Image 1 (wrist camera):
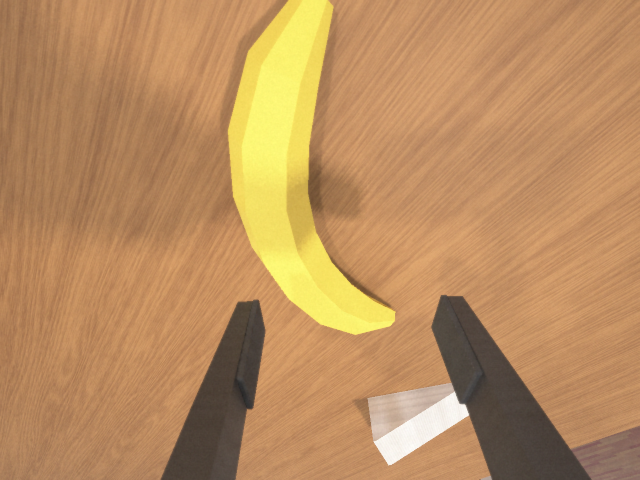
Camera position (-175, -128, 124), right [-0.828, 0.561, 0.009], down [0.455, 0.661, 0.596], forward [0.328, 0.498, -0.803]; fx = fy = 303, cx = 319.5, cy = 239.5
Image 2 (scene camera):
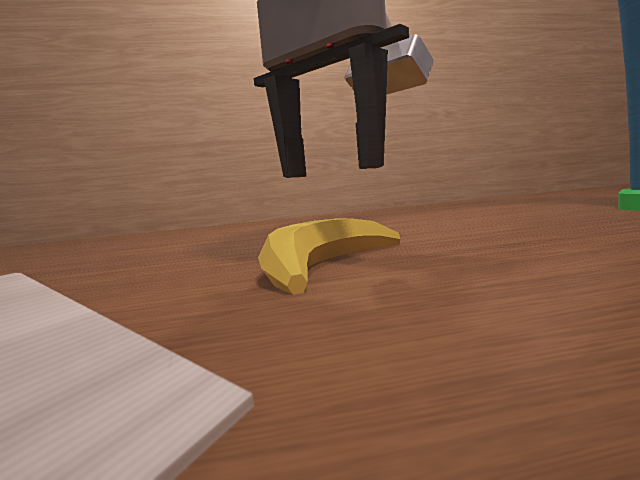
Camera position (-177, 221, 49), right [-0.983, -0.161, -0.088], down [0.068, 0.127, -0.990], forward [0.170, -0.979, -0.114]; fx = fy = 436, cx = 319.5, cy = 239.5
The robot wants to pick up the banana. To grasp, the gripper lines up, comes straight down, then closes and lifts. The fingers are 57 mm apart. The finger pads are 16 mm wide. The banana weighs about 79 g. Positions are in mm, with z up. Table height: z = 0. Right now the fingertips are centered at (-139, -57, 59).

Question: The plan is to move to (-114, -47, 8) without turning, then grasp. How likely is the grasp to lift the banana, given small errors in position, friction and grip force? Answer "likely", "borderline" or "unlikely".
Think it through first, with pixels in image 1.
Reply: Open fingertips: (251, 264) and (363, 261)
Their height above the table: 8 mm
Way in: clear.
The fingers overlap it by 19 mm from their tips.
Width at the pads: 41 mm
Once gripped, the pads press on it head-on.
Weight: about 79 g
Center of mass: (303, 233), 23 mm horizontally from the middle of where it's gripped
The pads can hold that.
Answer: likely

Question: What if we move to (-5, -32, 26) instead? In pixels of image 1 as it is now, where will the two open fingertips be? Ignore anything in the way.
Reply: (127, 376) and (221, 374)

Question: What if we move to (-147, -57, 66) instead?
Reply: (280, 325) and (469, 320)

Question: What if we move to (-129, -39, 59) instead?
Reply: (272, 350) and (426, 347)

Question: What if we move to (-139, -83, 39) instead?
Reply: (221, 227) and (388, 223)

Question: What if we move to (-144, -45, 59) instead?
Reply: (296, 329) and (461, 325)

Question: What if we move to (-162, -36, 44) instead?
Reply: (351, 291) and (502, 287)

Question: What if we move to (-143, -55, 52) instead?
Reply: (277, 297) and (442, 293)
